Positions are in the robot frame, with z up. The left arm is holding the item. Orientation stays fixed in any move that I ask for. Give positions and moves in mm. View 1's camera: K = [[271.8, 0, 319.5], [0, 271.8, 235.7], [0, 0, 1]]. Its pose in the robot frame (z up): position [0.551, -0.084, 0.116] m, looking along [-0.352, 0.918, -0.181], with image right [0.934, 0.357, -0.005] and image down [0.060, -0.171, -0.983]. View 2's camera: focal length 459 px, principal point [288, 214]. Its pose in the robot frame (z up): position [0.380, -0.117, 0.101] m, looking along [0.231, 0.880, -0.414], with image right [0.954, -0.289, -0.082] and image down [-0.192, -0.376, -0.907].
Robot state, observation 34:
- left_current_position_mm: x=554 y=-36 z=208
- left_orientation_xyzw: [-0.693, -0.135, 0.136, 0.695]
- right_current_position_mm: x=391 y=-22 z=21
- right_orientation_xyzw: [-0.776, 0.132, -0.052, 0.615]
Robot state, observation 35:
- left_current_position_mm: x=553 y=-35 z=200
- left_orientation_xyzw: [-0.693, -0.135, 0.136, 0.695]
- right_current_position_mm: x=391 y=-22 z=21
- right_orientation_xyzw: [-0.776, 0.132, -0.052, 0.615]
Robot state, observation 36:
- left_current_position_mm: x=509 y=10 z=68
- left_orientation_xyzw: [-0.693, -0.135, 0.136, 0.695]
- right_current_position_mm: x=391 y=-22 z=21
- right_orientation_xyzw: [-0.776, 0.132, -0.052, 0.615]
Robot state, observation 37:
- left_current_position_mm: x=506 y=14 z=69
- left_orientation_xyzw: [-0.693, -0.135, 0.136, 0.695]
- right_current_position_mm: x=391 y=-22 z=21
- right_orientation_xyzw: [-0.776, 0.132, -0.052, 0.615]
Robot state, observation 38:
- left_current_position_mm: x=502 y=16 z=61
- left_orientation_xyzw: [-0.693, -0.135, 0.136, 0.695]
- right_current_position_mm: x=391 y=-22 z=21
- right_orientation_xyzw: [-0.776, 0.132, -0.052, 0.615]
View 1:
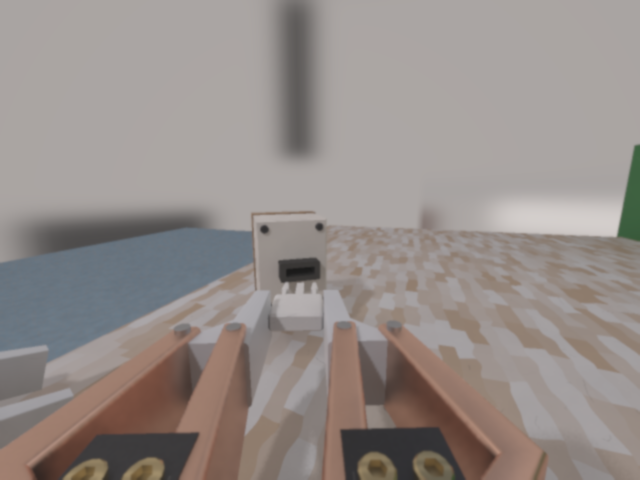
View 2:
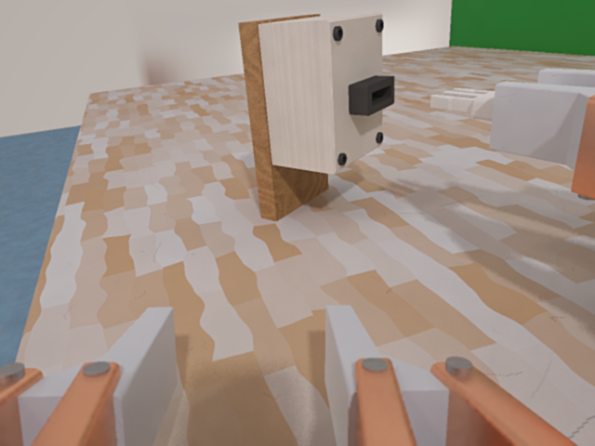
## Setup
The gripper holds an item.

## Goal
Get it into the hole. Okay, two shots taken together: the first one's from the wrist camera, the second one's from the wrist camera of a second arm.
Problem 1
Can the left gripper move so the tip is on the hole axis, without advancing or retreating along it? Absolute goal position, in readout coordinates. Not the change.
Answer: x=507 y=20 z=60

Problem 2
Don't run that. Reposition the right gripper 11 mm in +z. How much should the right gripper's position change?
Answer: x=0 y=0 z=11
